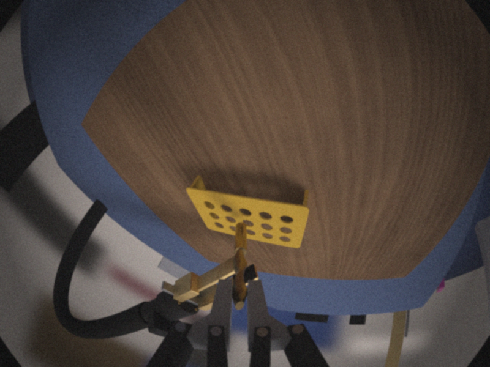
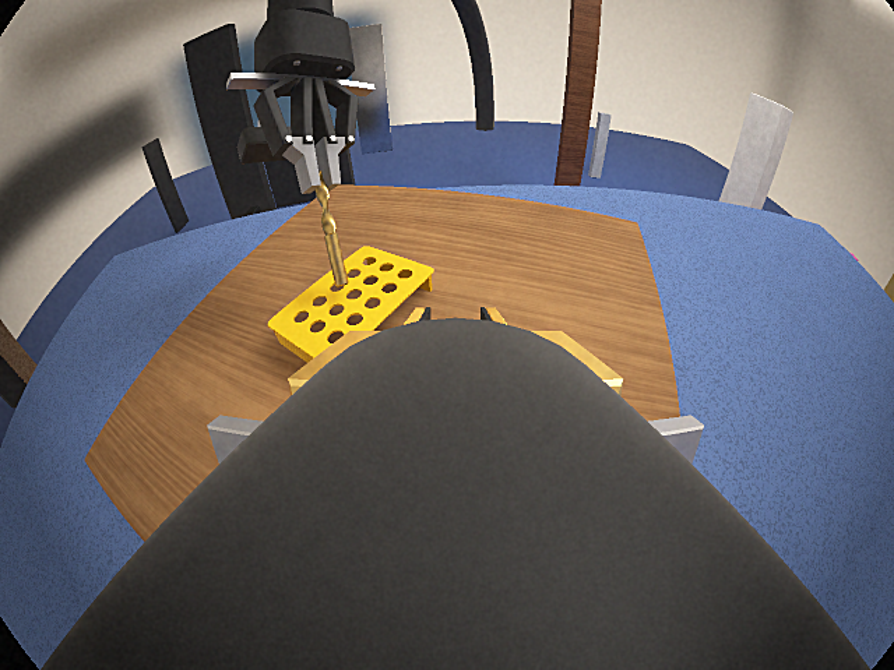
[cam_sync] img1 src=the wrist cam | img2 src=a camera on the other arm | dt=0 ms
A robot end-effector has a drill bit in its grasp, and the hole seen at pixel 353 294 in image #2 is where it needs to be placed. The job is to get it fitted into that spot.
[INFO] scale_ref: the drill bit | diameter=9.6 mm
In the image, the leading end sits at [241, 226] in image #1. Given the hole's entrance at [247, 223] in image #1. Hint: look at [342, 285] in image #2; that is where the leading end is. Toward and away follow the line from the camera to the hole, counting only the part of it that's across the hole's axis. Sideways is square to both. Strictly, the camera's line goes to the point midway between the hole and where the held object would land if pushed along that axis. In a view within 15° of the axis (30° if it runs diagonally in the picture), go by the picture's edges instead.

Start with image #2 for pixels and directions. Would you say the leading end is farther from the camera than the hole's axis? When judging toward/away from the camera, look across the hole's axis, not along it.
Yes

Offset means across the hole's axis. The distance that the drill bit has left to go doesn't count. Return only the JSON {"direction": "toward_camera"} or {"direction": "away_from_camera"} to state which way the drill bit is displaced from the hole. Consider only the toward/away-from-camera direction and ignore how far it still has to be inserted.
{"direction": "away_from_camera"}

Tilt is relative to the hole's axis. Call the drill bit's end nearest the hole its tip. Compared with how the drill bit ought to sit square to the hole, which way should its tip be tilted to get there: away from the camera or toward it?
Away from the camera
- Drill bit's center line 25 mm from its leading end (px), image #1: [240, 243]
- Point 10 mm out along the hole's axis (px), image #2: [350, 283]
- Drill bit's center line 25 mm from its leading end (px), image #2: [334, 250]
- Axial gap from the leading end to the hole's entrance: 8 mm
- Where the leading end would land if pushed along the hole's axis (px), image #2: [345, 293]
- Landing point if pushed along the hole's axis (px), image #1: [243, 219]
